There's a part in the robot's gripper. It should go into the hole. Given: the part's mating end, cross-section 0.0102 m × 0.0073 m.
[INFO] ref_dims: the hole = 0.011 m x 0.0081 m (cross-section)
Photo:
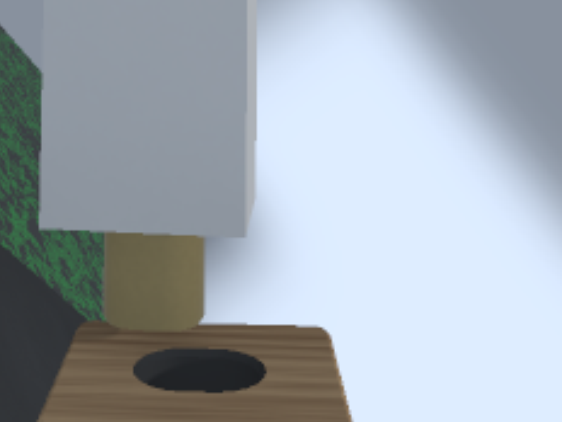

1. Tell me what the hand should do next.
Roll the part 5° counterclockwise, as seen from its rear end. Shift the part 4 mm right and 8 mm toward the camera. Then guide it straight in.

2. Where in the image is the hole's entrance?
(199, 369)

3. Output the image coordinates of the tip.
(153, 317)

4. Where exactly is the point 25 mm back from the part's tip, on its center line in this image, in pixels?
(156, 65)

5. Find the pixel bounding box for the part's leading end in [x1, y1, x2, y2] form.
[105, 304, 201, 331]

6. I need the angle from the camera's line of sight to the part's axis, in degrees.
70°

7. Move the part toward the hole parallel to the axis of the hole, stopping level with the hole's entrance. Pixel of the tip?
(153, 333)

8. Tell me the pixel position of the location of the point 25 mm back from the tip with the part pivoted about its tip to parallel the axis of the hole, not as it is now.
(156, 65)

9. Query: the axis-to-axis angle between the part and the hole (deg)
0°
